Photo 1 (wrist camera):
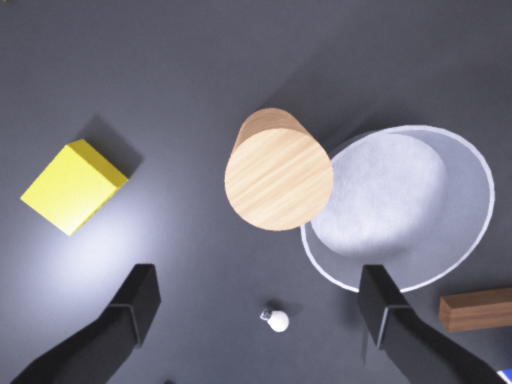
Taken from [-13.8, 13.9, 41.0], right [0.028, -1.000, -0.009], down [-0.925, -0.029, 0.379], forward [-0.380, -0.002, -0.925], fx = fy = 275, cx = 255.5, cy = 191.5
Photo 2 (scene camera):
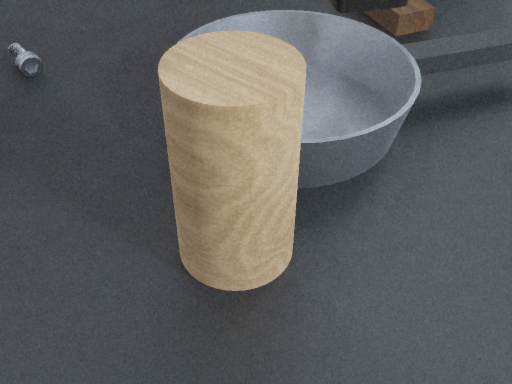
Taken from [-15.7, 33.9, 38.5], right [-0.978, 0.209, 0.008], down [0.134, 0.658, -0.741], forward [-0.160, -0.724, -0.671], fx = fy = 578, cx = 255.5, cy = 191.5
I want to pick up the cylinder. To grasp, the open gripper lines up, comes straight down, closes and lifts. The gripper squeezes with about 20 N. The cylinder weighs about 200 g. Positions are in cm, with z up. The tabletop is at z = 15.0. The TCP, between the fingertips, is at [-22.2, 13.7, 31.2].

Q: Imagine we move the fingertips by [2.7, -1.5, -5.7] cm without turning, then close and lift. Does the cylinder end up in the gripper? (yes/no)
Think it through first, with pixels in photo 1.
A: Open fingertips: [210, 182] and [359, 182]
Their height above the table: 10.5 cm
Way in: clear.
The fingers overlap it by 0.7 cm from their tips.
Width at the pads: 6.1 cm
Once gripped, the pads press on it head-on.
Weight: about 200 g
Center of mass: [273, 157], 0.2 cm horizontally from the middle of where it's gripped
The pads can hold that.
Answer: yes
